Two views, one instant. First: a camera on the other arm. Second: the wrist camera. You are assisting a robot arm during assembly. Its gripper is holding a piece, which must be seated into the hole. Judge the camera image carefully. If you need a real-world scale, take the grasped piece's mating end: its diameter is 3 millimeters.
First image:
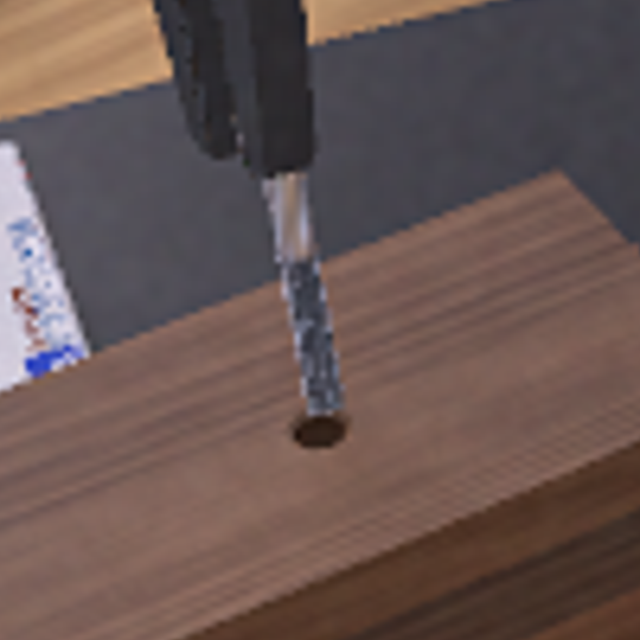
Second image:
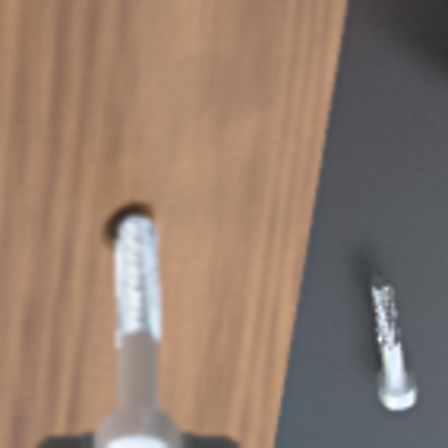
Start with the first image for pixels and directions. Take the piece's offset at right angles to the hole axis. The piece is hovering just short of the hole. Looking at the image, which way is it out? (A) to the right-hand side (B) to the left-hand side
A
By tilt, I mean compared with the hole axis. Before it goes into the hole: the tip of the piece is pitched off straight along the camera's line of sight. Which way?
Toward the lens
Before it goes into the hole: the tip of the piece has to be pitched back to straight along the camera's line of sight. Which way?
Away from the lens
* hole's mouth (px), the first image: (319, 428)
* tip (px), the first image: (326, 407)
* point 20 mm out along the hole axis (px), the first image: (279, 222)
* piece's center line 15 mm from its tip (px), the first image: (292, 223)
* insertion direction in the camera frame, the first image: [0.05, 0.74, 0.67]
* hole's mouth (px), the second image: (132, 226)
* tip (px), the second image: (138, 232)
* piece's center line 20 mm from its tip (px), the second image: (138, 427)
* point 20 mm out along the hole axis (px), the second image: (225, 435)
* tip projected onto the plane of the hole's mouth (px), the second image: (131, 218)
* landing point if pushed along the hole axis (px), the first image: (329, 422)
